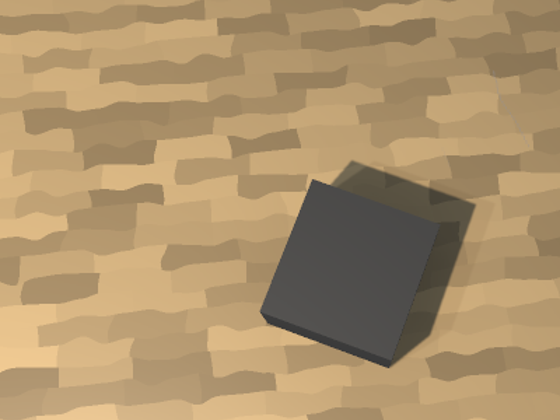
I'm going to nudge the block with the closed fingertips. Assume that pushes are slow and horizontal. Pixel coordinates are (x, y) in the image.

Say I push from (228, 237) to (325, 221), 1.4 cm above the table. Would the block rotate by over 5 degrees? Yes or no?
Yes
